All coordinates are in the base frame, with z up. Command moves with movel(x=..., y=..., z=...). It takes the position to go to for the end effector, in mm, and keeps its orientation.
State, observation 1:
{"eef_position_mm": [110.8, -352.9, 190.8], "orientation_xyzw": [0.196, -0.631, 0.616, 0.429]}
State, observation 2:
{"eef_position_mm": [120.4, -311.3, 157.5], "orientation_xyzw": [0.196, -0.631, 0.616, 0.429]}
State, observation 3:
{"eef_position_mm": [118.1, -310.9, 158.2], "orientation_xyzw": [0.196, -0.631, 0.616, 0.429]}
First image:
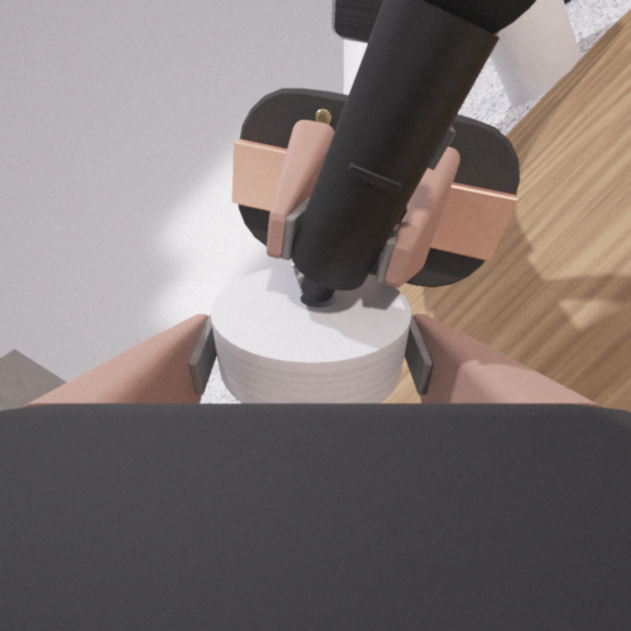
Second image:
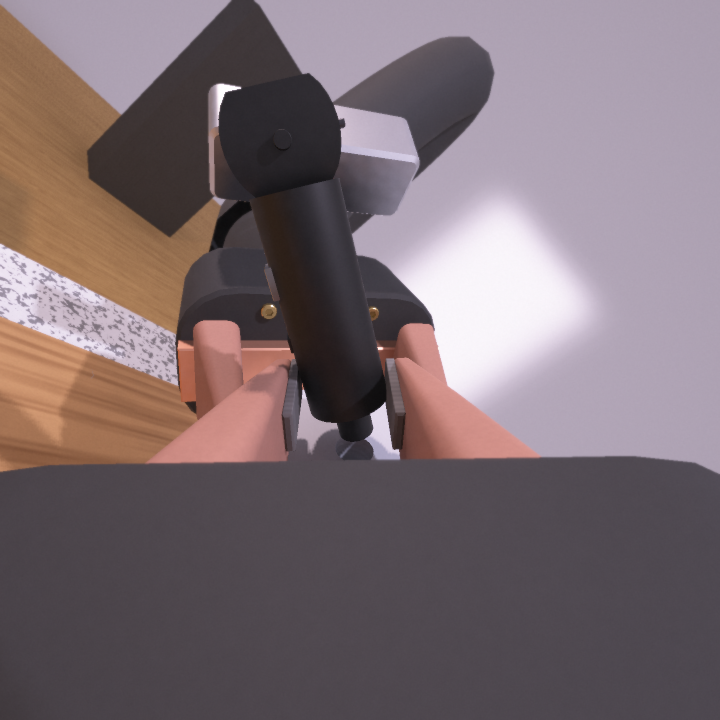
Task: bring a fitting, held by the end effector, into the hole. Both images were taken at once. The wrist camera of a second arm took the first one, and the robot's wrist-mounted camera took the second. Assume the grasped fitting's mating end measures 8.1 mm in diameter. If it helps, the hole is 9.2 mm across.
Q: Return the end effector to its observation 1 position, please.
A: movel(x=110.8, y=-352.9, z=190.8)
